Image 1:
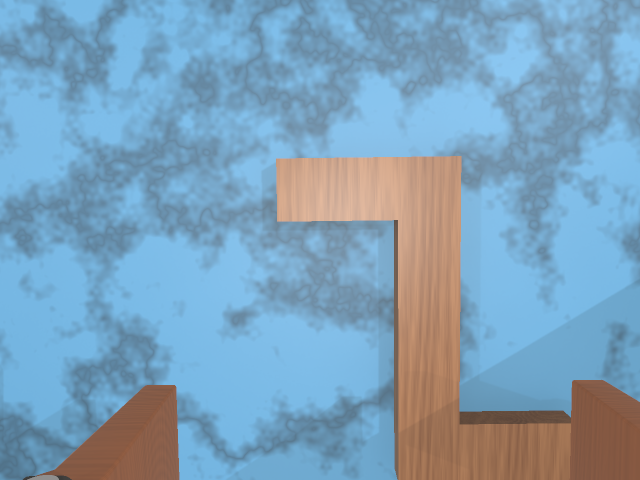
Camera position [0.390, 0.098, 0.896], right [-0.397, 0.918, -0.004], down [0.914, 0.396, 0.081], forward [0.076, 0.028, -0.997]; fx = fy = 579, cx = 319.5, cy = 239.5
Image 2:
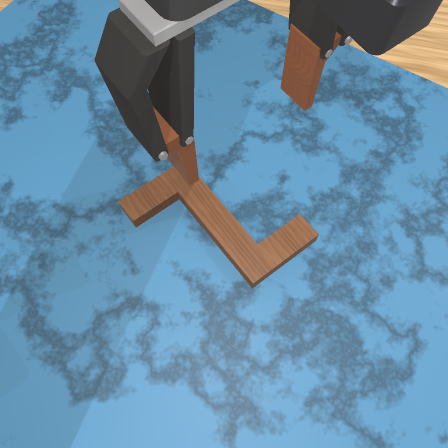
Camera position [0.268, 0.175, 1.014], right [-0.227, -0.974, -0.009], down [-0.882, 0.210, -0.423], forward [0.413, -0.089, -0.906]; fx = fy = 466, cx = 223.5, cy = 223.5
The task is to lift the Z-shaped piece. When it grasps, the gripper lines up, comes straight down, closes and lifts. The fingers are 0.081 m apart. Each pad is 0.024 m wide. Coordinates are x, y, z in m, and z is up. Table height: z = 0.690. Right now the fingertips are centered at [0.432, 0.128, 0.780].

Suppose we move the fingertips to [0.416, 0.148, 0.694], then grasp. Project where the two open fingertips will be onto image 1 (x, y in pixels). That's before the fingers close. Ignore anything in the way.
[307, 317] and [536, 314]

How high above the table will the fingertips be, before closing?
0.004 m

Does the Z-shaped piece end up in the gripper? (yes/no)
yes

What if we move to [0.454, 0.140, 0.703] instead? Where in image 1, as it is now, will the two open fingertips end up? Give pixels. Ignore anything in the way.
[242, 413] and [478, 410]

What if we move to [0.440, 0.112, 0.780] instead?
[94, 441] and [486, 437]

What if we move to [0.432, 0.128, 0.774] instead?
[185, 427] and [558, 423]

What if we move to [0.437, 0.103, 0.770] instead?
[81, 398] and [444, 394]
